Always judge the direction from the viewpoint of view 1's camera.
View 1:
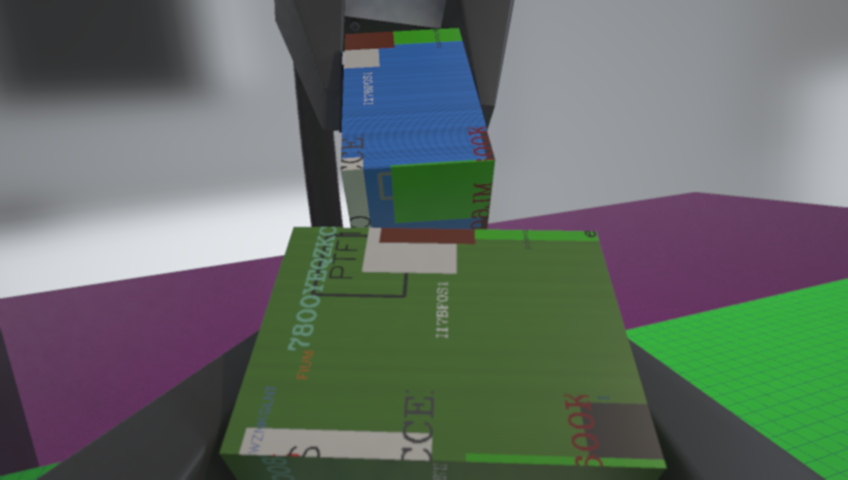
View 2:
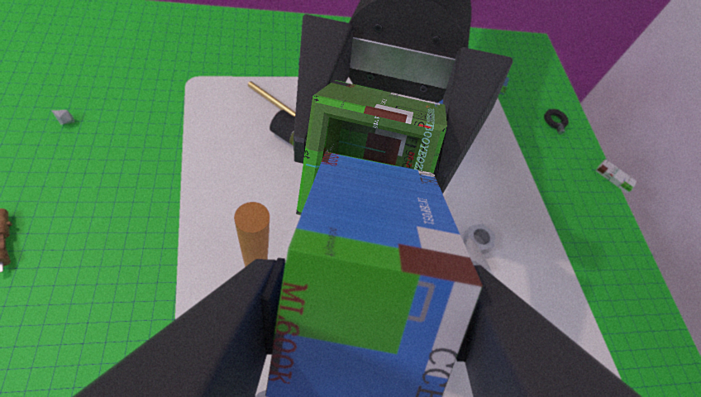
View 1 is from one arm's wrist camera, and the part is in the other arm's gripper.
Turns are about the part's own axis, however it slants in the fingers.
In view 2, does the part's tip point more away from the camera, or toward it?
Away

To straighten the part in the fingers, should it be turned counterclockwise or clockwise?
Clockwise
